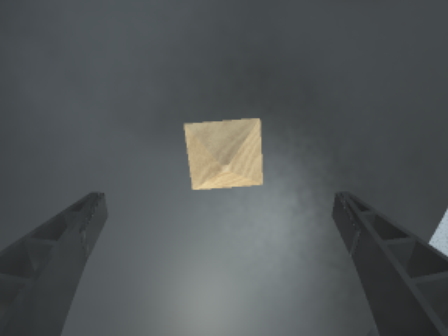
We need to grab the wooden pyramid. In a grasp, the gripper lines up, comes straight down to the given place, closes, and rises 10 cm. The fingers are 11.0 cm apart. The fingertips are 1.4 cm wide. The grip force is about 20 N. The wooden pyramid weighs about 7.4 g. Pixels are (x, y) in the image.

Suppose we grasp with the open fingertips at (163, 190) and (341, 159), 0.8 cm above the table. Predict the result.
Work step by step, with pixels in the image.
Way in: clear.
The fingers overlap it by 0.6 cm from their tips.
They meet a corner or a slope.
That's too steep for friction to hold.
Answer: It slips out of the fingers as they lift.
